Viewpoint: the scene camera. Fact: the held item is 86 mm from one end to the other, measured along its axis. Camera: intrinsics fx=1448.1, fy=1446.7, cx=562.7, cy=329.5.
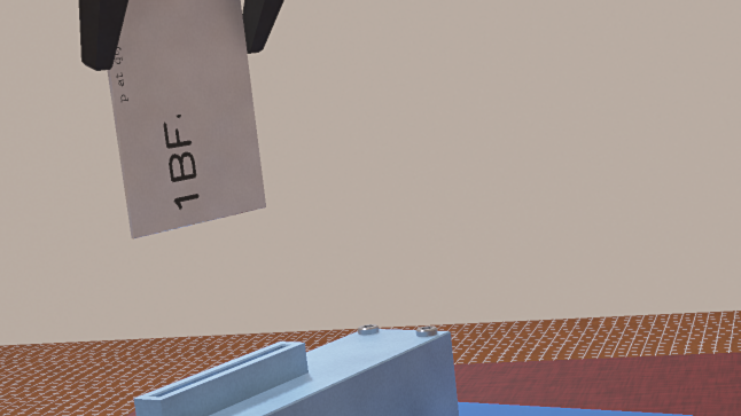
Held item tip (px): (202, 222)
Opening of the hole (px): (224, 368)
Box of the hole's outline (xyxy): [150, 344, 290, 396]
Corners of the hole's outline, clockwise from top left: (150, 395), (282, 344), (290, 344), (159, 396)
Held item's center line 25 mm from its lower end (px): (190, 129)
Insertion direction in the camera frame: [0.08, 0.97, 0.22]
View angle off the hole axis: 77 degrees
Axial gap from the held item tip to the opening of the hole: 41 mm
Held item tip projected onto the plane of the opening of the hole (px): (223, 368)
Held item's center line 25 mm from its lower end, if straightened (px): (190, 129)

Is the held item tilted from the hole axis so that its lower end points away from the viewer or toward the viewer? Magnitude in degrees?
1 degree toward
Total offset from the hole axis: 0 mm
